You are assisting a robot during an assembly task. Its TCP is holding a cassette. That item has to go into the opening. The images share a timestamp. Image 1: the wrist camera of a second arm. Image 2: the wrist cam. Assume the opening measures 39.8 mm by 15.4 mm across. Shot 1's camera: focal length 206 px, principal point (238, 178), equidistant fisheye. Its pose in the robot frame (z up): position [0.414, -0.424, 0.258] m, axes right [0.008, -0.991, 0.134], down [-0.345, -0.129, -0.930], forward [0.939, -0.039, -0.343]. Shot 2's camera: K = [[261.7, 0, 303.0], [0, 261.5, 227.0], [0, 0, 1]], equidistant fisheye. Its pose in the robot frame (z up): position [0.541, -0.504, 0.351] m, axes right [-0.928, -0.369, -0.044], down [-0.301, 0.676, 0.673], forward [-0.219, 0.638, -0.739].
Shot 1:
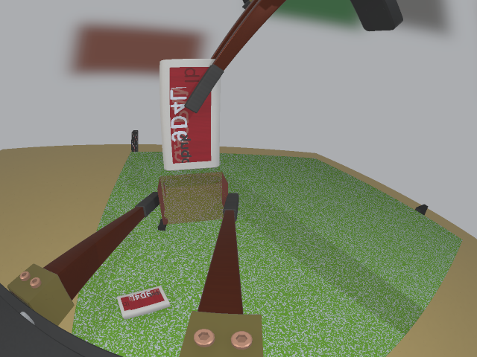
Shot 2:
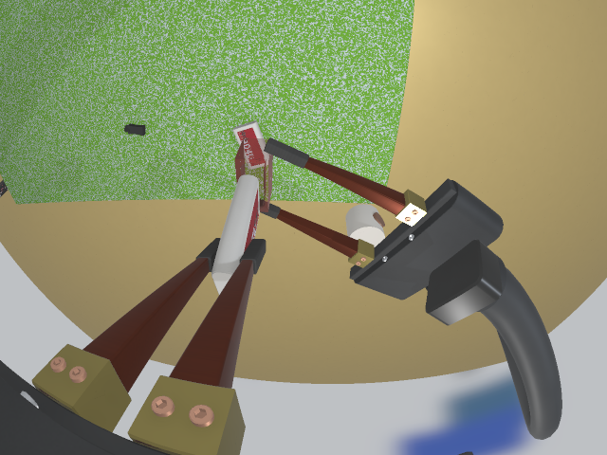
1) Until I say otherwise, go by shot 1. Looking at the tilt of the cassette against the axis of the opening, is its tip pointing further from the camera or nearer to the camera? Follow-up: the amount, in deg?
0 degrees
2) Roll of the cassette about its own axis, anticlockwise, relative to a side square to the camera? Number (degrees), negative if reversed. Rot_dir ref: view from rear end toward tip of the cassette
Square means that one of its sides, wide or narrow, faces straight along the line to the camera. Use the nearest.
2
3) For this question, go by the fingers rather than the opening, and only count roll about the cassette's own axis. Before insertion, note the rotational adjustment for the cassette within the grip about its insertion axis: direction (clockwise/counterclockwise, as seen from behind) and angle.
Counterclockwise, 6°
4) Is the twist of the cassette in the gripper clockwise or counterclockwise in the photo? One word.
clockwise
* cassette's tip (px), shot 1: (191, 166)
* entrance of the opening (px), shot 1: (191, 179)
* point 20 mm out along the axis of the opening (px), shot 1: (190, 151)
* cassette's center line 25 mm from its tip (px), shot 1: (190, 129)
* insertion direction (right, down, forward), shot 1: [-0.03, 0.92, 0.40]
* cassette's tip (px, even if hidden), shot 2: (249, 196)
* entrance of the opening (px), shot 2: (252, 187)
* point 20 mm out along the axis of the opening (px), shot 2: (247, 208)
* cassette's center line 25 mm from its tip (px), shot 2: (242, 225)
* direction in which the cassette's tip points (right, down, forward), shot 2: [0.03, -0.75, 0.66]
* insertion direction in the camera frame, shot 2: [0.03, -0.75, 0.66]
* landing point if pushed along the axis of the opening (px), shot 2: (252, 187)
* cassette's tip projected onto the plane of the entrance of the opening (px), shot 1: (192, 179)
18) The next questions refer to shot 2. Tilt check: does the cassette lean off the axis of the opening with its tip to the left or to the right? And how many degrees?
0 degrees
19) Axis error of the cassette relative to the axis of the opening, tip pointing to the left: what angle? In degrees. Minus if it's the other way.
0
